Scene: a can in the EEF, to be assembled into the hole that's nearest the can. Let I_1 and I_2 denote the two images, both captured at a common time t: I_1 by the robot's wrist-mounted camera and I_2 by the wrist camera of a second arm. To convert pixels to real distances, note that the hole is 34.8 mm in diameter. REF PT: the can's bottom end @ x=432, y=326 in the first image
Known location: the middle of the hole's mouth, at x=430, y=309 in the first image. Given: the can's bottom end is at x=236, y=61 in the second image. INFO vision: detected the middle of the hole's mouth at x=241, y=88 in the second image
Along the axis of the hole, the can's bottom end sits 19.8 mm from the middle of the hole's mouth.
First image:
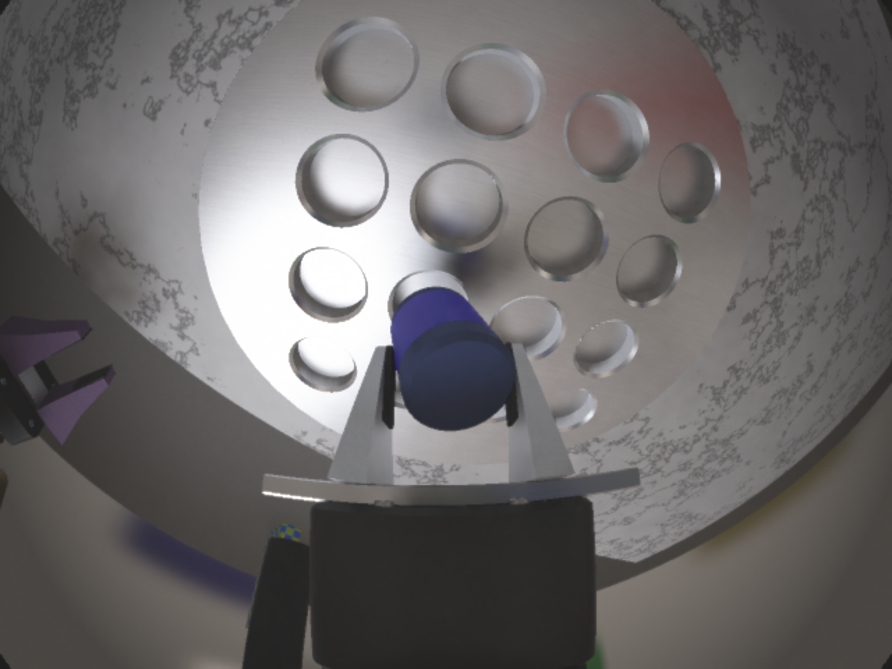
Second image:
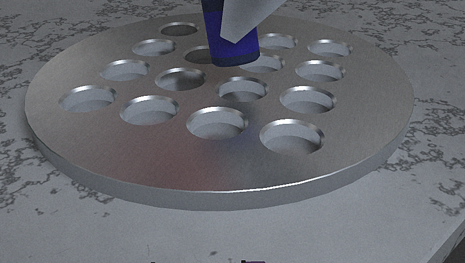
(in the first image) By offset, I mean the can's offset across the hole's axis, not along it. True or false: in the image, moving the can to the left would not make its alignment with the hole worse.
True

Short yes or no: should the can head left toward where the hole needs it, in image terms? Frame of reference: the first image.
Yes

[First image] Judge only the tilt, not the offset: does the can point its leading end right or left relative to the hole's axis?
left

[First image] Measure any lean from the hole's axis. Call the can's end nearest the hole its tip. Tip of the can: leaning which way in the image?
Left
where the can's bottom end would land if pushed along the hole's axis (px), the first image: x=434, y=301

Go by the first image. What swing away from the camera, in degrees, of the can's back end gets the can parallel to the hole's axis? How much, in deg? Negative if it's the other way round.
10.9

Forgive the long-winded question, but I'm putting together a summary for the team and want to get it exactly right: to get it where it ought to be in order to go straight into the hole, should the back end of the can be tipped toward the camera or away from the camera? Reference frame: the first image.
Away
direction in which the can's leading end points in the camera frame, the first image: [-0.22, -0.41, 0.89]
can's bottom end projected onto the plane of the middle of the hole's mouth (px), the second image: x=236, y=87
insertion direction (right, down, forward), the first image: [0.00, -0.57, 0.82]

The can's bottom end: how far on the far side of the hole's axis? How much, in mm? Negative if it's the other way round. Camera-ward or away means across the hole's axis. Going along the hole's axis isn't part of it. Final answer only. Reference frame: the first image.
-4.1

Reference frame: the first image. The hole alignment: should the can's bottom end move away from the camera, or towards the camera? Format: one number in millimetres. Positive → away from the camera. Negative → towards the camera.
4.1
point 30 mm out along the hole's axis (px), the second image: x=242, y=48
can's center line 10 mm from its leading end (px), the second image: x=234, y=47
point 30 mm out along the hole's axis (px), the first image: x=427, y=350
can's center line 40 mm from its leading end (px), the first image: x=458, y=379
